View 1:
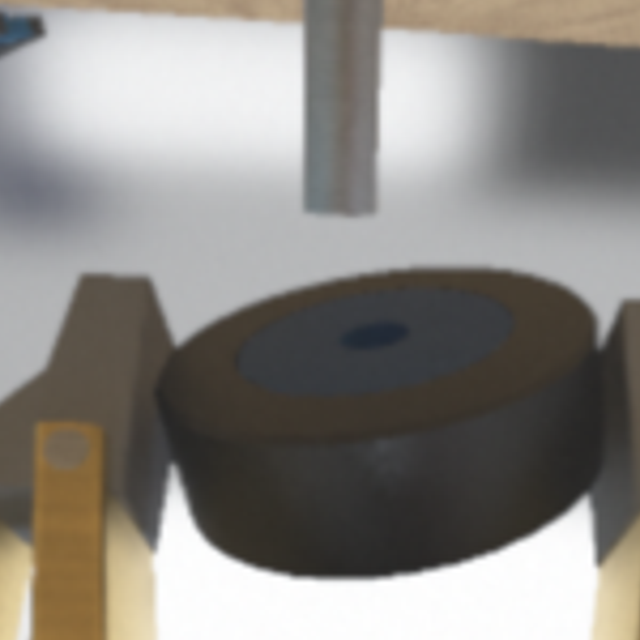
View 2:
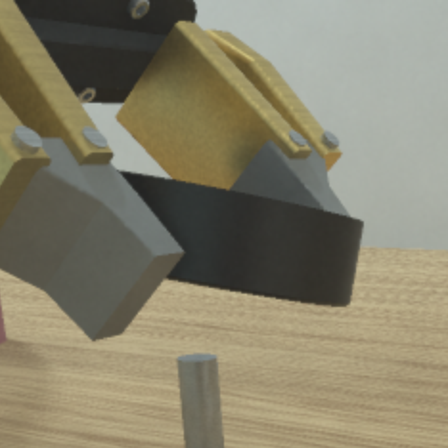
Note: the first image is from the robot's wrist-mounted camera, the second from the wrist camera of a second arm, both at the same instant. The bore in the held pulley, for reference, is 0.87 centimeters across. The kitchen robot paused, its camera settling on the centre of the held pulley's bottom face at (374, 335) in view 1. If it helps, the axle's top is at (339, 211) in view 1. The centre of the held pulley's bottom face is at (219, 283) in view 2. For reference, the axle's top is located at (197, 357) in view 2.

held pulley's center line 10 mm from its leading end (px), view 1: (386, 409)
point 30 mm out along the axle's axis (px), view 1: (334, 461)
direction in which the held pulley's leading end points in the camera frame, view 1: [-0.13, -0.87, -0.48]
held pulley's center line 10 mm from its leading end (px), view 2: (226, 233)
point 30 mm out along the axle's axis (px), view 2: (184, 207)
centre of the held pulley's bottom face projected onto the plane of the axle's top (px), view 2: (225, 355)
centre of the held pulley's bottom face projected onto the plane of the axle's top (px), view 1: (378, 209)
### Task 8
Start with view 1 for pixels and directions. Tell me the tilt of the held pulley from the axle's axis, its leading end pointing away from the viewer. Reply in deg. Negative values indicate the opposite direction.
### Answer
-7
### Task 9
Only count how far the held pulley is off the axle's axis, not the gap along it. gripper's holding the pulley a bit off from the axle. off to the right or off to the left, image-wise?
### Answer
to the right
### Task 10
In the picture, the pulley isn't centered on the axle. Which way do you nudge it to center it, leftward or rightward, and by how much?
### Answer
Leftward, 4.4 mm
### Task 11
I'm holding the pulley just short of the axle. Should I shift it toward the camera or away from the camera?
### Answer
I should shift it toward the camera.
